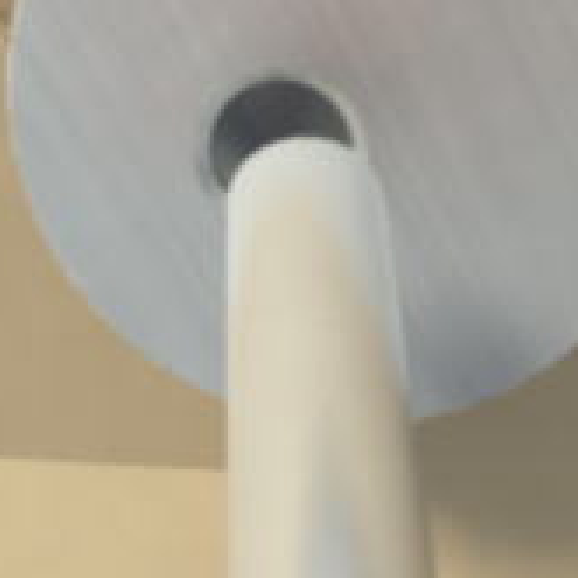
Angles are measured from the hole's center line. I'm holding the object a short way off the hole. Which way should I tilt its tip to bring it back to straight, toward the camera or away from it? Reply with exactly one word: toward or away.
away

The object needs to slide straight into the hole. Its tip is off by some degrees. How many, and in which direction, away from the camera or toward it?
15 degrees, toward the camera.

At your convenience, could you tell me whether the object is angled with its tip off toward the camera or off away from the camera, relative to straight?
Toward

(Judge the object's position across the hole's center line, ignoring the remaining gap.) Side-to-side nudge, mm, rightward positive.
-2.7 mm

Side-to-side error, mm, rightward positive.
2.7 mm

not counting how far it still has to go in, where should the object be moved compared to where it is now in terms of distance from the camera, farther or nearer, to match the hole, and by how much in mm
farther, 1.3 mm

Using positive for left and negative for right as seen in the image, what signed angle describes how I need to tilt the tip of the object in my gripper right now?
-5°

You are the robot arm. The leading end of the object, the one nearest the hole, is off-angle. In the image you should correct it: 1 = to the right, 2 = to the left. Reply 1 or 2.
1

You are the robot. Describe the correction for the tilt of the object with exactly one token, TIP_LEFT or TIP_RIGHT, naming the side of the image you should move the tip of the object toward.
TIP_RIGHT
